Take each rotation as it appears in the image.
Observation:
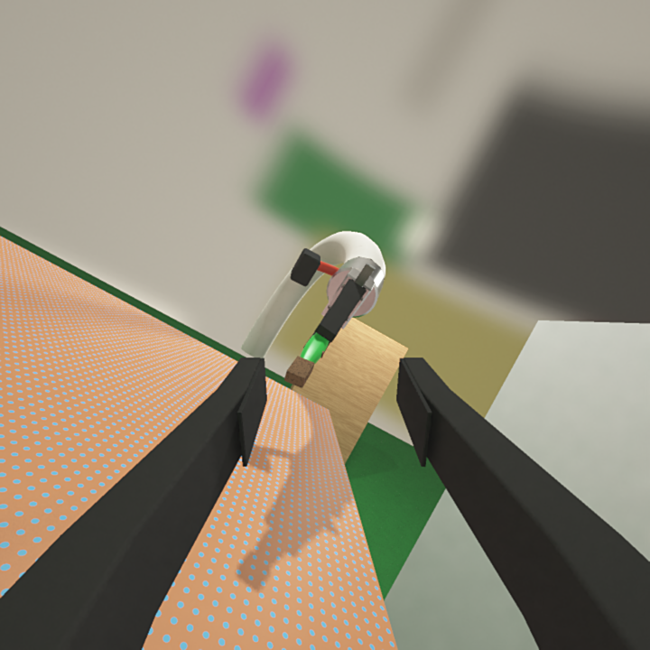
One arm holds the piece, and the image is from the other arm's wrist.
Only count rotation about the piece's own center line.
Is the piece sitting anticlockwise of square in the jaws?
Yes
